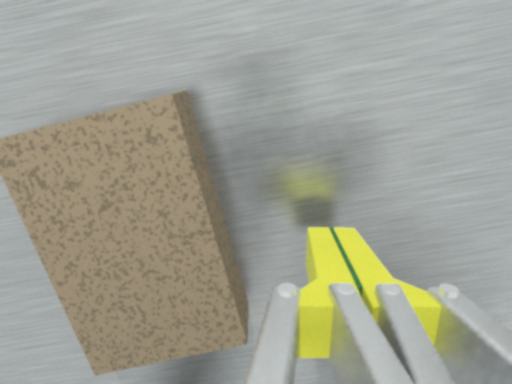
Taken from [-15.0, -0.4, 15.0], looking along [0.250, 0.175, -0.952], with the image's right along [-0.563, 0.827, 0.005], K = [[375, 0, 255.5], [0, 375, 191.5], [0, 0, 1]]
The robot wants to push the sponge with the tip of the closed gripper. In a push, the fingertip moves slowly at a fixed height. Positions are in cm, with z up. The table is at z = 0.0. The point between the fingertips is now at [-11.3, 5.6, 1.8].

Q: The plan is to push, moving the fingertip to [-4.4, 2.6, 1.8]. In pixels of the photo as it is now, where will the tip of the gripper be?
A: [171, 333]

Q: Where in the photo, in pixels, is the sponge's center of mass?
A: [139, 236]

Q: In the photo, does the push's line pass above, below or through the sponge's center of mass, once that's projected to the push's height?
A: Below it

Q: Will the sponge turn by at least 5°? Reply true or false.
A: true

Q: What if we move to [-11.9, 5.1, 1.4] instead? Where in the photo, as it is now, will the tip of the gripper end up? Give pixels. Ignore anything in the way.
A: [324, 223]

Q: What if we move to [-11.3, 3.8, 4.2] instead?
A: [297, 249]
